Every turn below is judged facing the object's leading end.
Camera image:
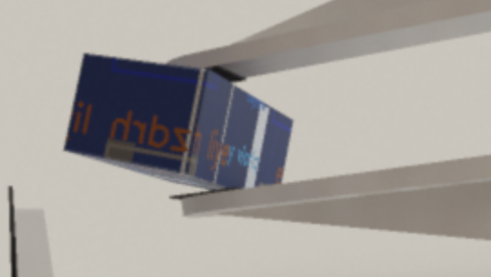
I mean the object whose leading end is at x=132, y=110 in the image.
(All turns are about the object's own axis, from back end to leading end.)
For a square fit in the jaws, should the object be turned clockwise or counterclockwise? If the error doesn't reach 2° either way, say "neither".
Counterclockwise

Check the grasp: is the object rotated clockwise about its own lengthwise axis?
Yes
